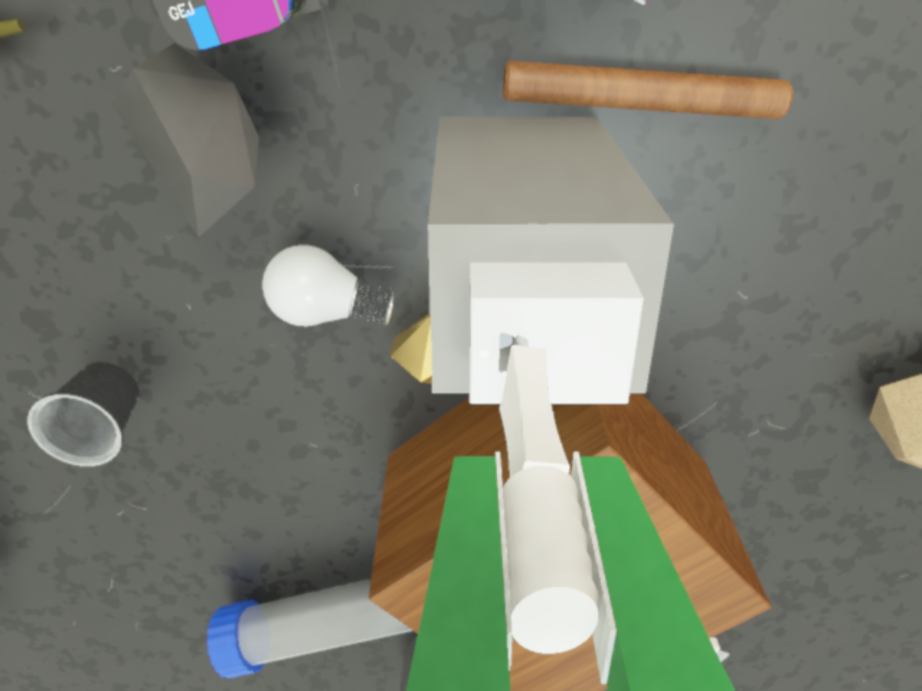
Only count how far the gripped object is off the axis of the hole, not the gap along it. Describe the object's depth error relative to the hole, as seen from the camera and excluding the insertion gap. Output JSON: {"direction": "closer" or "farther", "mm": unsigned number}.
{"direction": "closer", "mm": 1.2}
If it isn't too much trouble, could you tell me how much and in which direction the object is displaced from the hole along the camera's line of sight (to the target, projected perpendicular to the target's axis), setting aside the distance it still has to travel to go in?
1.2 mm toward the camera
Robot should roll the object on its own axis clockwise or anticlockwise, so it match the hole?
anticlockwise
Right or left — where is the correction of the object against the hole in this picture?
Left
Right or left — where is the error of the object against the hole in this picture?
Right
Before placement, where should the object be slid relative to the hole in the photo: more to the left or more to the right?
It should be slid more to the left.
